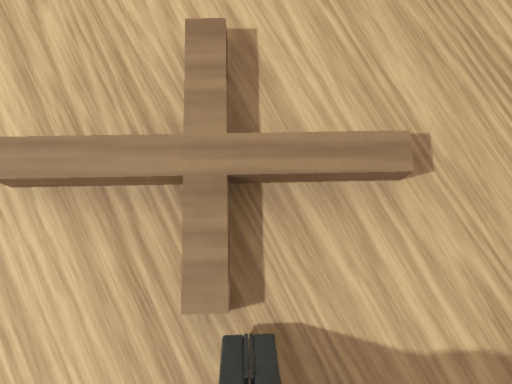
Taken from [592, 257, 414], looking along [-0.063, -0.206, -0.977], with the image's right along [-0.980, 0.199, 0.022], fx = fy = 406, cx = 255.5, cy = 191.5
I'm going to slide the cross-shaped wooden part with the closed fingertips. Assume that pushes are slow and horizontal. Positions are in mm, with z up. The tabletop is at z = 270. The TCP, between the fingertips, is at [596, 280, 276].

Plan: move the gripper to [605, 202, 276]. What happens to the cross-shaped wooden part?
It slides, and turns clockwise by about 20° (seen from above).

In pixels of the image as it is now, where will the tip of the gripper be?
[181, 135]

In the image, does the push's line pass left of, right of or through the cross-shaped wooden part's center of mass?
Left of it

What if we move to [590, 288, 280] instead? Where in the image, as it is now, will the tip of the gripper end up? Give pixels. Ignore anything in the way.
[271, 380]
